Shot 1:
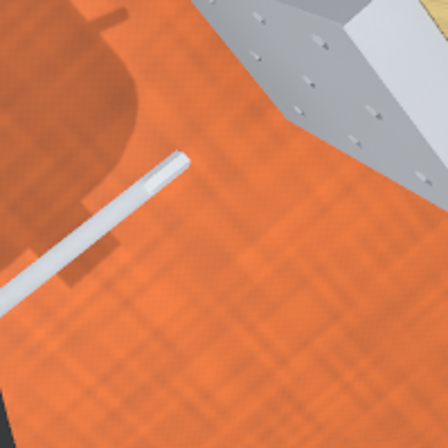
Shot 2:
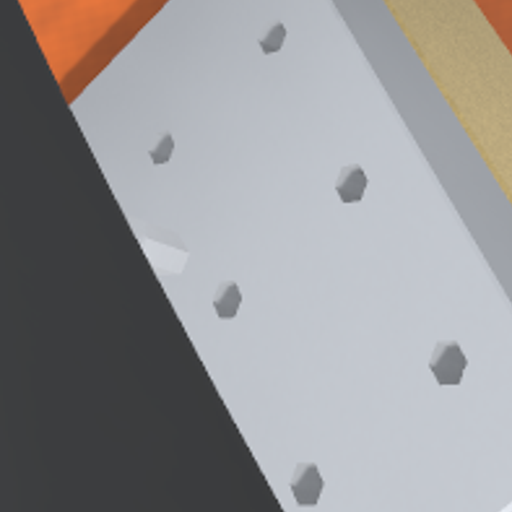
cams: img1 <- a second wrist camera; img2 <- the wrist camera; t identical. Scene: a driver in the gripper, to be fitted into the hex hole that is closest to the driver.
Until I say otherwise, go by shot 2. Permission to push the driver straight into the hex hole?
No. Swing the driver's back end 26° away from the camera, pivoting on its tip. Move the driver 0.0009 m down in the image and 0.0035 m towards the camera. Then guide it straight in.
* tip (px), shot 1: [183, 158]
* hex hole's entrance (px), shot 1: [320, 41]
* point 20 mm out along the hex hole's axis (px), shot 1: [233, 118]
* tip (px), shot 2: [169, 254]
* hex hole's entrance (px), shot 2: [447, 362]
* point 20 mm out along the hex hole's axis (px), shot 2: [289, 308]
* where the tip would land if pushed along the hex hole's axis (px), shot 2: [417, 340]
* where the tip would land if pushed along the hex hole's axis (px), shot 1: [313, 43]
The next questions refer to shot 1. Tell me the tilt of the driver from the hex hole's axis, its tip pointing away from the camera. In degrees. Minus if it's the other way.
25
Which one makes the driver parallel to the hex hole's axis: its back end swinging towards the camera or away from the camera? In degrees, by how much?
25° away
